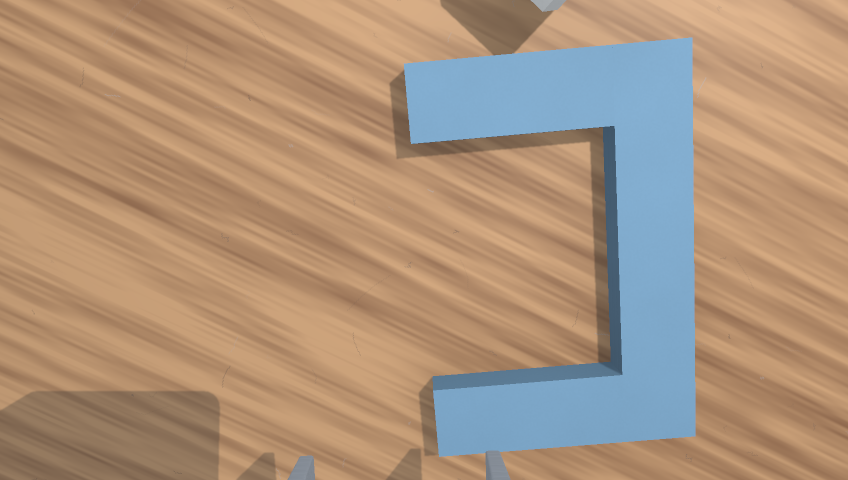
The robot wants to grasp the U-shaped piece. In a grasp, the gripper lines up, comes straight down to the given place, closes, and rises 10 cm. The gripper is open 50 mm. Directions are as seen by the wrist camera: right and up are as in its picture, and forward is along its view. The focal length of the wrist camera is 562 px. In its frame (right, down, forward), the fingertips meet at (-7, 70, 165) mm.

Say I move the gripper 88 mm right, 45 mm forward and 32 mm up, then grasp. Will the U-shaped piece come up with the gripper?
Yes.

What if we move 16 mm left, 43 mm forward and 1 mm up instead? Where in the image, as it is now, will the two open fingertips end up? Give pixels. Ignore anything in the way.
(295, 428) and (430, 425)

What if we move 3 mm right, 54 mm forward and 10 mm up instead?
(348, 394) and (477, 390)

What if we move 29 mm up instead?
(315, 383) and (485, 378)

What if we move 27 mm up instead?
(315, 387) and (485, 382)
